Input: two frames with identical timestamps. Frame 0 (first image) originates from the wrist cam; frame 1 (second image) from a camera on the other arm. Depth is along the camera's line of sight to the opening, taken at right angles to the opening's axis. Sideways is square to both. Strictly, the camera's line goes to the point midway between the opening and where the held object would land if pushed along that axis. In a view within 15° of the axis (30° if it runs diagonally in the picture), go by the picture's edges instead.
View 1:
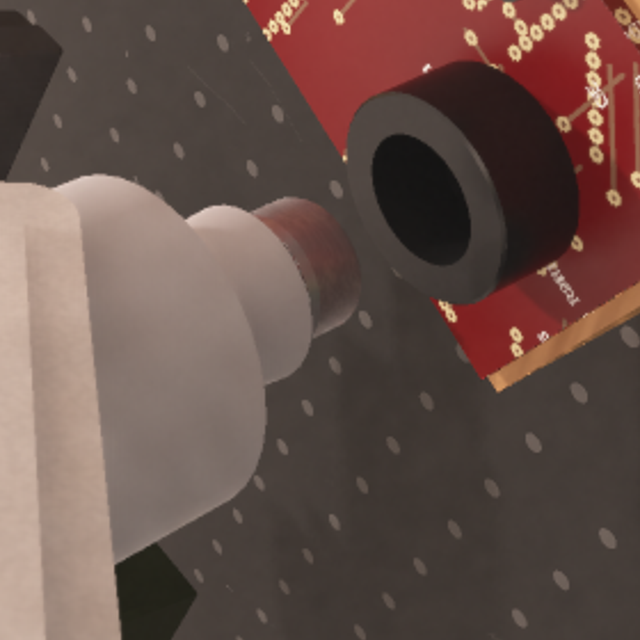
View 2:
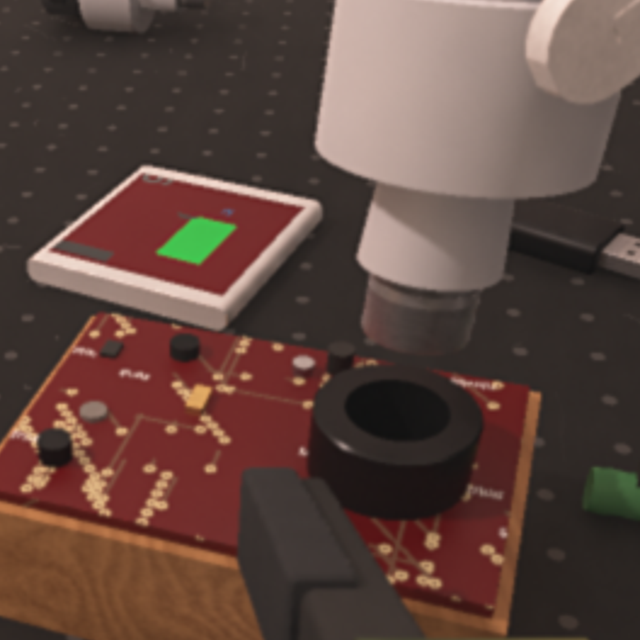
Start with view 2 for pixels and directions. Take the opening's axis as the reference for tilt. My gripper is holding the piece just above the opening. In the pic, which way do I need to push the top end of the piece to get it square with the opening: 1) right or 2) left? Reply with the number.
2

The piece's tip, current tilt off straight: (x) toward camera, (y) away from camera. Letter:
x

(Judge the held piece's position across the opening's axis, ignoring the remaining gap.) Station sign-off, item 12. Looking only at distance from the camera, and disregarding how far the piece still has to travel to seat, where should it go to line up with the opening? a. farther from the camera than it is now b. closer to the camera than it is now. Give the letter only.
a

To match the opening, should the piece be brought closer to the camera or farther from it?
Farther

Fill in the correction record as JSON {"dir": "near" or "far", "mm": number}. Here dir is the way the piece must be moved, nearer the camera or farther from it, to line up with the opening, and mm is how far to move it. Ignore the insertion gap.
{"dir": "far", "mm": 2.1}
